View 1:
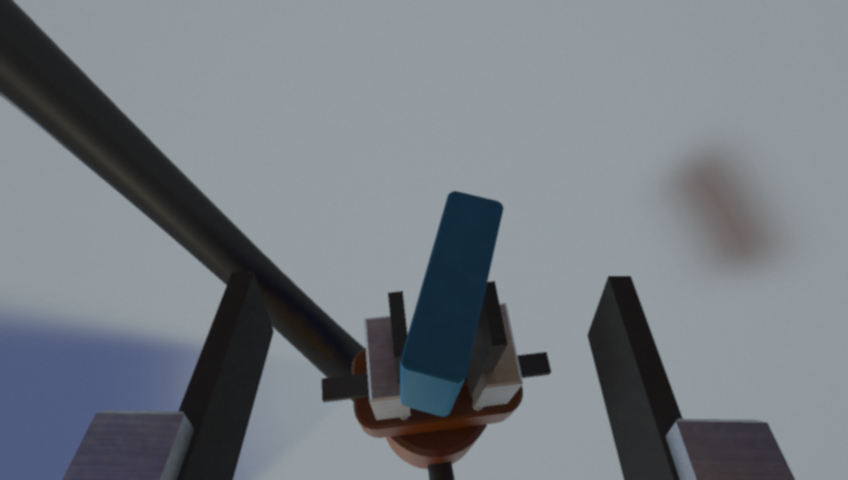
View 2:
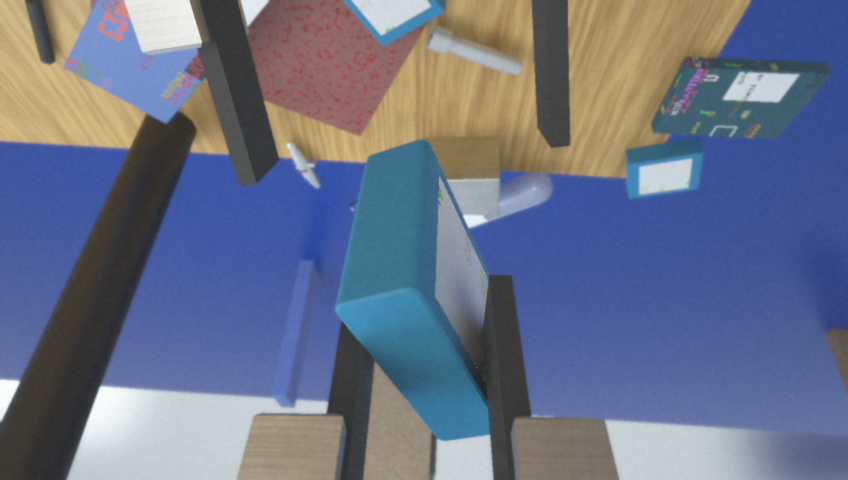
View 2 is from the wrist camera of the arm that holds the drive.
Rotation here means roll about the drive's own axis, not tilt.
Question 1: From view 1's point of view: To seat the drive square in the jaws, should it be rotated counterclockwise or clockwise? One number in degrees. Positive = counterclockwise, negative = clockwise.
22
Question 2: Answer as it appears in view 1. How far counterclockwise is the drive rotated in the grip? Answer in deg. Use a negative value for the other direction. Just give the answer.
-22
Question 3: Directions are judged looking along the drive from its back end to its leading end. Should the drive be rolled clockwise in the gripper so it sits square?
yes
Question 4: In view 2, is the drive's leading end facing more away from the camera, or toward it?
away
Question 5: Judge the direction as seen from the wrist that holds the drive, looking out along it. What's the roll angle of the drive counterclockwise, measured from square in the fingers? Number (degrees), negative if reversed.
22
